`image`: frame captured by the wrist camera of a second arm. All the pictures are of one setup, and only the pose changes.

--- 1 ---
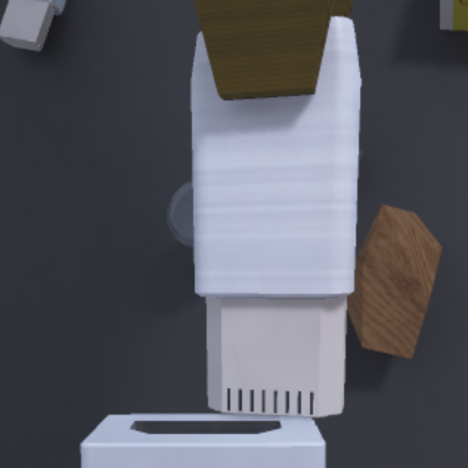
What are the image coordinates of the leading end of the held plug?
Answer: (273, 410)

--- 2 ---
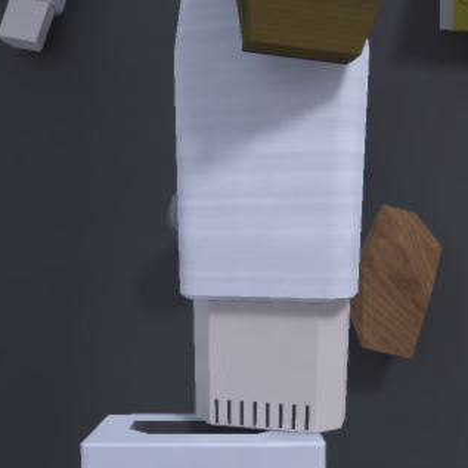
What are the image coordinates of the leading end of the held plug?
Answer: (267, 421)

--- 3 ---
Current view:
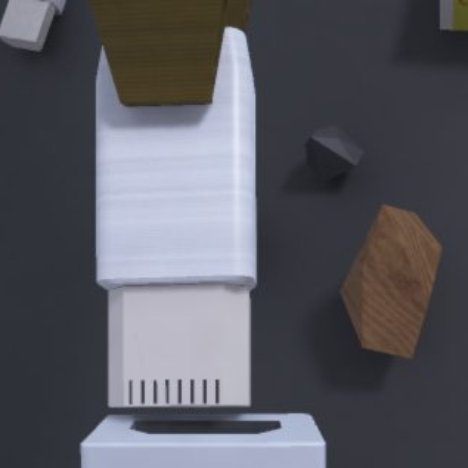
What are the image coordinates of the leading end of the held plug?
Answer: (178, 407)

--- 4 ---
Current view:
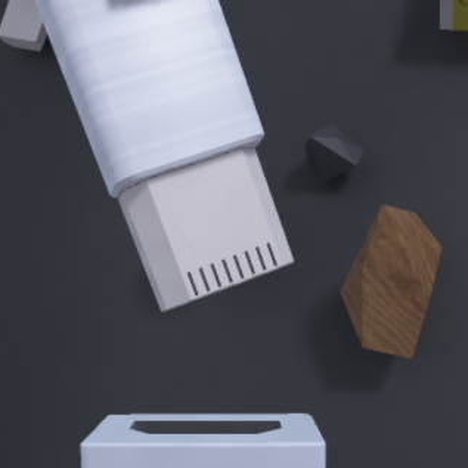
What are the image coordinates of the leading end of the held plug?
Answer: (230, 286)

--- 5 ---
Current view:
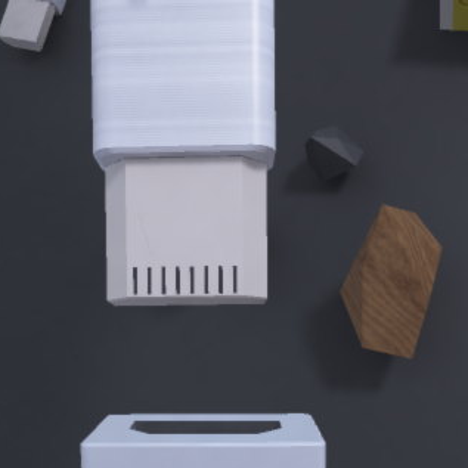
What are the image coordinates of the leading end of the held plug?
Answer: (187, 301)

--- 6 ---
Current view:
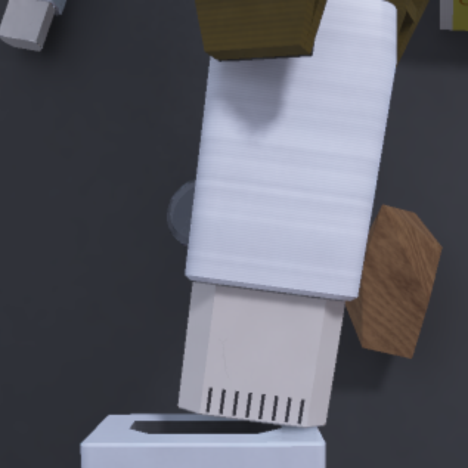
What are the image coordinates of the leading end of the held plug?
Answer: (251, 415)

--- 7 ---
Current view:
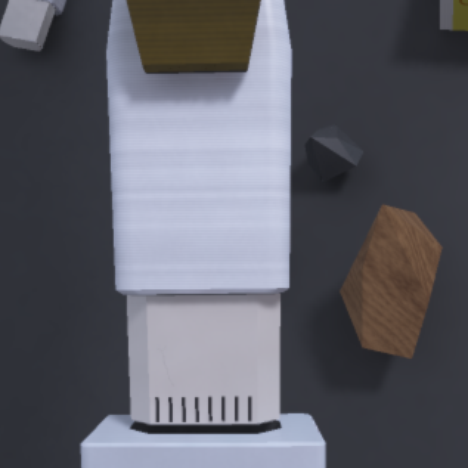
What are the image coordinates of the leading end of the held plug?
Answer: (205, 419)

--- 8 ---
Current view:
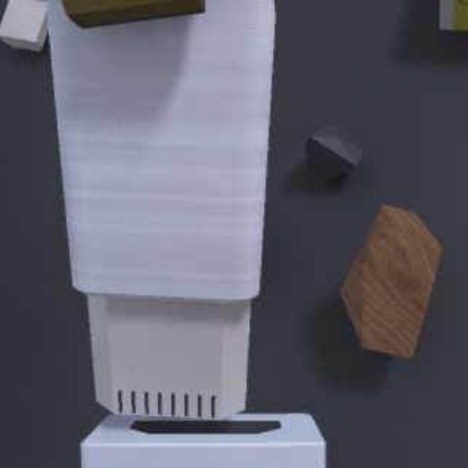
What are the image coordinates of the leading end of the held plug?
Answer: (170, 403)
